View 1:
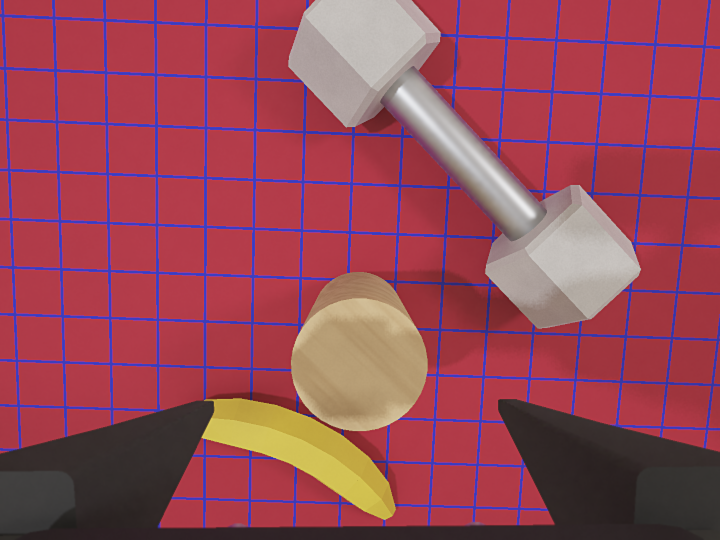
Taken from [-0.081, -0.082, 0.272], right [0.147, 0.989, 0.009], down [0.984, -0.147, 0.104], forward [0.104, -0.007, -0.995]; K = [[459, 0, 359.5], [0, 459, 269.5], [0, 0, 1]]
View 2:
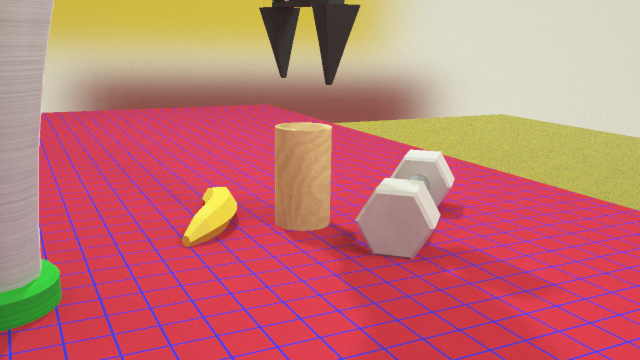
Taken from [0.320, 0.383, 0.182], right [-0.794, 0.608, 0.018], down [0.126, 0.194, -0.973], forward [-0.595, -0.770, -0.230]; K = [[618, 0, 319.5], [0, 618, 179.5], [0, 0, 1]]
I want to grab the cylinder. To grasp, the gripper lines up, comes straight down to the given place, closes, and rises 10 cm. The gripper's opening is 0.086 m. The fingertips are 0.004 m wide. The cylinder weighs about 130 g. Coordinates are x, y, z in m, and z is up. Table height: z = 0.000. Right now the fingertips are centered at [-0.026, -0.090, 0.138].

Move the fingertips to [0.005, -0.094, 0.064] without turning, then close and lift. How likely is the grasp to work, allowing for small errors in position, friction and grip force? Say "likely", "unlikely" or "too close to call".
unlikely
